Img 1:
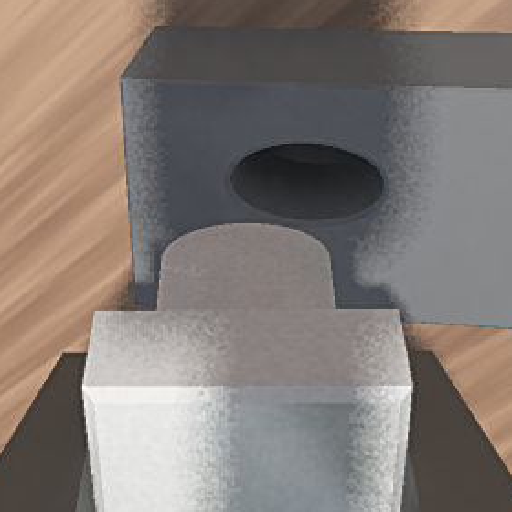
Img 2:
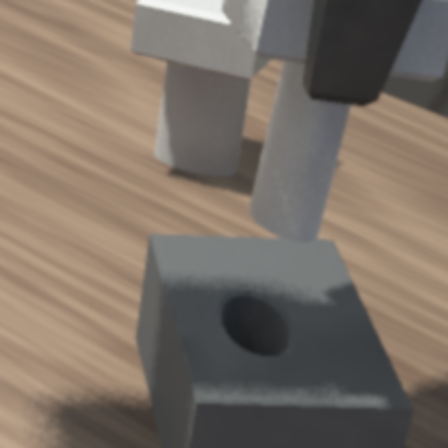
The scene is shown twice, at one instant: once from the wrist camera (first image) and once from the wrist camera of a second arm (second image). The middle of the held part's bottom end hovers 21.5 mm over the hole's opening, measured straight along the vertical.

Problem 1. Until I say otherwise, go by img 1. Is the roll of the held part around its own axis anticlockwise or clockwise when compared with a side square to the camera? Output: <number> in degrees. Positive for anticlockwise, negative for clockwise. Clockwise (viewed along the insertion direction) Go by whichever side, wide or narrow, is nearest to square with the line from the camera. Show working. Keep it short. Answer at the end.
Across its tip, its midline runs from (162, 261) to (328, 260)
Square to the camera, that would run from (162, 261) to (328, 260)
So it's rolled about 0°
Final answer: 0
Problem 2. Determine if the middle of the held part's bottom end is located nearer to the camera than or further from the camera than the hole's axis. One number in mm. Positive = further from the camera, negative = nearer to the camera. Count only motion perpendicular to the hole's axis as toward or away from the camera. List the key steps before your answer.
Img 1: tip at (245, 260), hole at (305, 184)
Img 2: tip at (283, 220), hole at (256, 322)
Let g be the gap along the axis, d the offset away from img 1's camera, and s the offset to the right in img 1
s ≈ -4.6 mm
In img 1 it looks 10.2 mm out along the axis: 0.42 g + 0.91 d + 0.03 s = 10.2
In img 2 it looks 16.4 mm out along the axis: 0.87 g + 0.01 d + 0.5 s = 16.4
Solving: g = 21.5 mm, d = 1.4 mm
Final answer: +1.4
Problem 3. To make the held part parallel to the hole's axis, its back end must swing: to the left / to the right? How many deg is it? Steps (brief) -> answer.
Tip at (245, 260)
30 mm back along its center line: (246, 433)
If it were straight, that would be at (199, 407)
The difference has a component of 52.1 px to the right
At about 10.43 px/mm, that's 52.1 / 10.43 = 5.0 mm
Its back end leans asin(5.0 / 30) = 10° that way, so its tip points to the left
Final answer: left, 10 degrees
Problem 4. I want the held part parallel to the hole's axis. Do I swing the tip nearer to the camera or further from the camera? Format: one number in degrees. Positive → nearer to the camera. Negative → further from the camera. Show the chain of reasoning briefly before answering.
Tip at (245, 260)
30 mm back along its center line: (246, 433)
If it were straight, that would be at (199, 407)
The difference has a component of 15.2 px further from the camera
At about 8.36 px/mm, that's 15.2 / 8.36 = 1.8 mm
Its back end leans asin(1.8 / 30) = 3° that way, so its tip points nearer to the camera
Final answer: -3
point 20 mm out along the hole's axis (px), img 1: (288, 255)
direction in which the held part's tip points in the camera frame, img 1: [0.04, -0.59, 0.81]
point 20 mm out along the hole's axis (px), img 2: (274, 215)
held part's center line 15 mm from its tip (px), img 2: (305, 129)
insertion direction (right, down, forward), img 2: [-0.04, 0.84, 0.53]
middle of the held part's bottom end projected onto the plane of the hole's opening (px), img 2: (262, 337)
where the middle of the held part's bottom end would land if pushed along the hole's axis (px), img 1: (269, 184)
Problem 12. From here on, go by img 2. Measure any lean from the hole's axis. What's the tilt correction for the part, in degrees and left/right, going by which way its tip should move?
3° right
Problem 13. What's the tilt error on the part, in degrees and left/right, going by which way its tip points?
3° left
